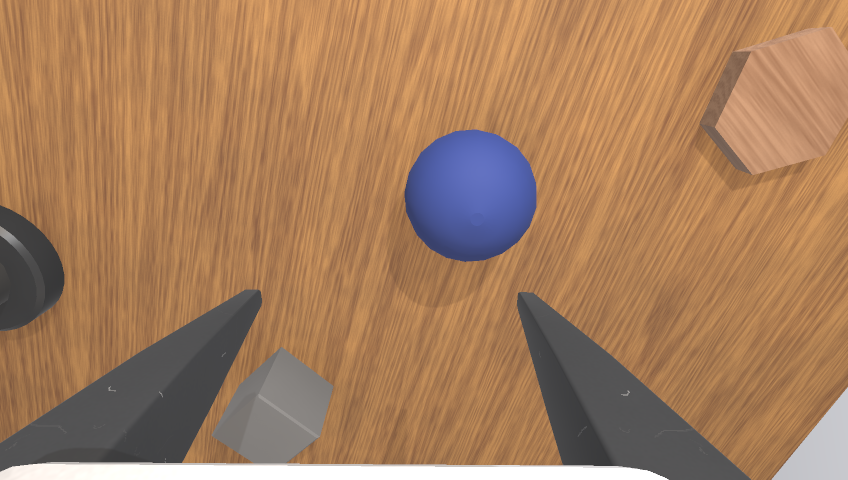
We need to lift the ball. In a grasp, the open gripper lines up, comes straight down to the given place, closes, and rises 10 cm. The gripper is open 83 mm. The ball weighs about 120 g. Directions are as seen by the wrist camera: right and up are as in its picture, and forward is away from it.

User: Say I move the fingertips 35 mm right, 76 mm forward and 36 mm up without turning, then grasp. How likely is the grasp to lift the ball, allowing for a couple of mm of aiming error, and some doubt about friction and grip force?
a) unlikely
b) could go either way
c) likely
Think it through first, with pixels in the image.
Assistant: Open fingertips: (387, 203) and (554, 205)
Their height above the table: 65 mm
Way in: clear.
The fingers overlap it by 8 mm from their tips.
They meet a corner or a slope.
That's too steep for friction to hold.
Answer: a
